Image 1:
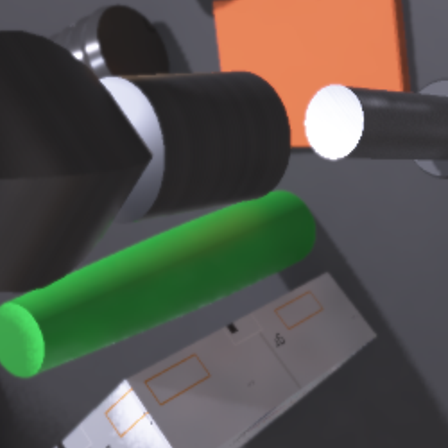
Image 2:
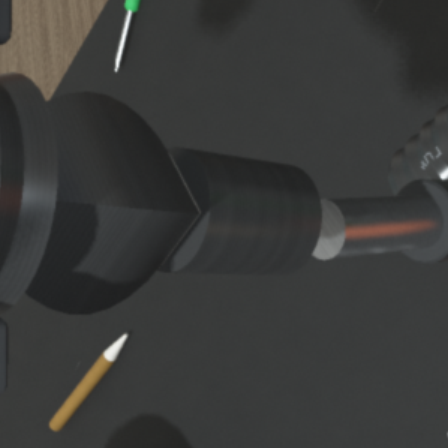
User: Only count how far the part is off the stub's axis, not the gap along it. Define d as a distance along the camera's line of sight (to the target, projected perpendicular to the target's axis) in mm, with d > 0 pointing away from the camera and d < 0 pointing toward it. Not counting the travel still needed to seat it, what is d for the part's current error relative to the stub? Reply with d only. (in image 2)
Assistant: -5
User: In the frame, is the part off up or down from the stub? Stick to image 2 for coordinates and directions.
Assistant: up
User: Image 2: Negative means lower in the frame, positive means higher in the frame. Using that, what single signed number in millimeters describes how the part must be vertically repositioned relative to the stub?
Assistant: -2 mm
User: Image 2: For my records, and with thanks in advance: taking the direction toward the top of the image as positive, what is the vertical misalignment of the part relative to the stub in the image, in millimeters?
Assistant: +2 mm
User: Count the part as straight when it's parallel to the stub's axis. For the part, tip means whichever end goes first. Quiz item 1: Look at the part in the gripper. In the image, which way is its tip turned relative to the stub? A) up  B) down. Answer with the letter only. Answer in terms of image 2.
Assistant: B
